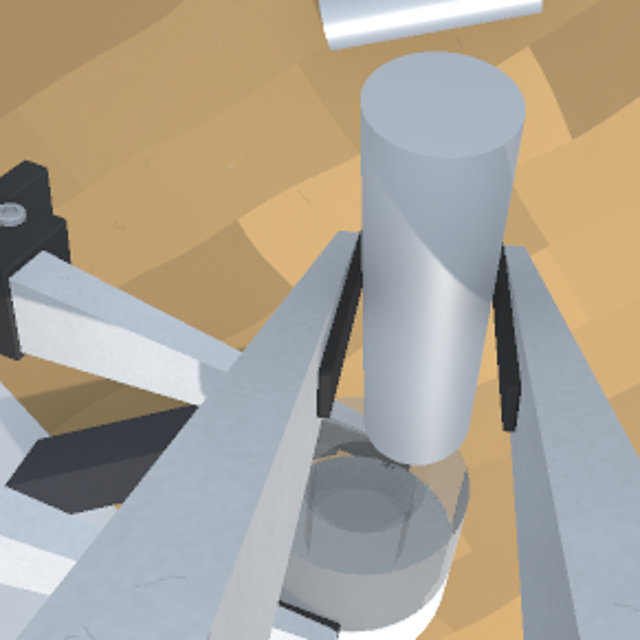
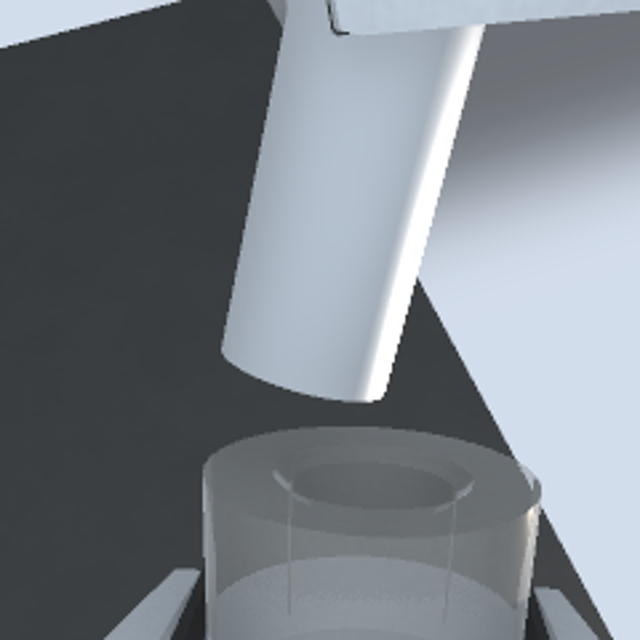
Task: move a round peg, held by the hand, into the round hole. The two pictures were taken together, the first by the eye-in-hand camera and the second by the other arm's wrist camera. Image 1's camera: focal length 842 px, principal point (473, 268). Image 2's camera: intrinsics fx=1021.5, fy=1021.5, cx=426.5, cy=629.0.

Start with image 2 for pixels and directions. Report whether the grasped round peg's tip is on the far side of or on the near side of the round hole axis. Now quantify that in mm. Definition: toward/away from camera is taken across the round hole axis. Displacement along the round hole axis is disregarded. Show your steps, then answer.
Image 2: tip at (304, 369), round hole at (374, 474)
Image 1: tip at (417, 416), round hole at (364, 477)
Let g be the gap along the axis, d the offset away from image 2's camera, and s the offset to the right in image 2
s ≈ -6.8 mm
In image 2 it looks 9.2 mm out along the axis: 0.95 g + 0.32 d + 0.01 s = 9.2
In image 1 it looks 6.3 mm across the axis (right is positive): 0.98 d - 0.21 s = 6.3
Solving: g = 8.1 mm, d = 5.0 mm
Answer: 5.0 mm to the far side

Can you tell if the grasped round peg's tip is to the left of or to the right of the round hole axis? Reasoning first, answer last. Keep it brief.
Tip at (304, 369), round hole at (374, 474)
Gap along the axis ≈ 8.1 mm
Pushed straight in, it lands at (303, 454)
Its miss has a component of 71.8 px left
Scale that way ≈ 10.61 px/mm
Offset = 71.8 / 10.61 = 6.8 mm
Answer: left
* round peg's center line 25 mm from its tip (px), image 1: (426, 313)
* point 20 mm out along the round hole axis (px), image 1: (378, 382)
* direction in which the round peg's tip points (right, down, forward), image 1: [-0.09, 0.64, 0.76]
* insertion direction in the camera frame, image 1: [-0.17, 0.77, 0.61]
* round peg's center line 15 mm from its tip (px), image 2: (343, 202)
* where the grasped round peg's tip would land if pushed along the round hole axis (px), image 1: (410, 452)
